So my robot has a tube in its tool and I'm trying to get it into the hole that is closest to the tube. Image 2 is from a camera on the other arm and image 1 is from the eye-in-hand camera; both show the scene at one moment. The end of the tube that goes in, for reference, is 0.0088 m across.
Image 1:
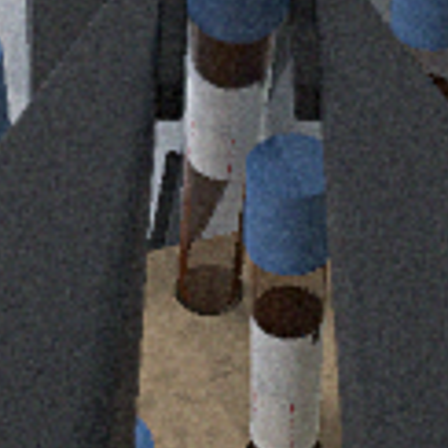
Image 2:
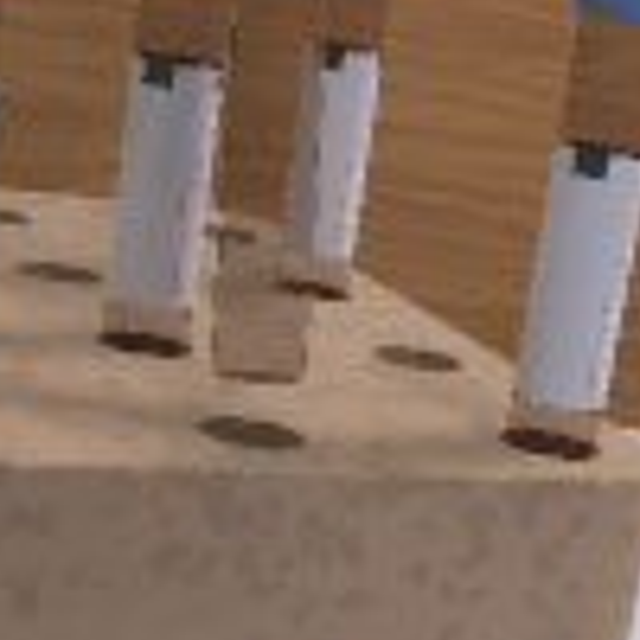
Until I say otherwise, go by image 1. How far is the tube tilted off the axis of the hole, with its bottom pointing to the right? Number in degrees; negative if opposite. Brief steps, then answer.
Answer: Bottom at [208, 283]
50 mm back along its center line: [223, 137]
If it were straight, that would be at [204, 8]
The difference has a component of 16.5 px to the right
At about 8.37 px/mm, that's 16.5 / 8.37 = 2.0 mm
Its back end leans asin(2.0 / 50) = 2° that way, so its bottom points to the left
Answer: -2
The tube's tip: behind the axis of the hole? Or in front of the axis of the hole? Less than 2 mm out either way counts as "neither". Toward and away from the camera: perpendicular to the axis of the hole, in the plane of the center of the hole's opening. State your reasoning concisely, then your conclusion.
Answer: Image 1: bottom at [208, 283], hole at [209, 289]
Image 2: bottom at [257, 377], hole at [251, 433]
Let g be the gap along the axis, d the offset away from image 1's camera, and s the offset to the right in image 1
s ≈ -0.1 mm
In image 1 it looks 0.9 mm out along the axis: 0.67 g + 0.74 d = 0.9
In image 2 it looks 5.2 mm out along the axis: 0.97 g - 0.26 d - 0.02 s = 5.2
Solving: g = 4.6 mm, d = -2.9 mm
Answer: In front
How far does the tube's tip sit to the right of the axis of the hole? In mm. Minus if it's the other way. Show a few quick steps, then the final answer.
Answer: Bottom at [208, 283], hole at [209, 289]
Gap along the axis ≈ 4.6 mm
Pushed straight in, it lands at [209, 305]
Its miss has a component of 0.7 px to the left
Scale that way ≈ 7.0 px/mm
Offset = 0.7 / 7.0 = 0.1 mm
Answer: -0.1
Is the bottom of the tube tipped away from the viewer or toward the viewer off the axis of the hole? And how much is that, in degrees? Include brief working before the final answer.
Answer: If it were straight, the tube would be seen about 42° from end-on
It's seen about 20° from end-on
Its back end leans 42 - 20 = 22° toward the viewer, so its bottom points away from the viewer
Answer: 22 deg away
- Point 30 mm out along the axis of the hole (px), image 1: [207, 138]
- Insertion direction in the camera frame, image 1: [0.00, 0.80, 0.60]
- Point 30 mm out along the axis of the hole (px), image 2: [297, 101]
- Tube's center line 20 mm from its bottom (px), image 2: [271, 161]
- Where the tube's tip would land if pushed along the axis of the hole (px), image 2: [251, 424]
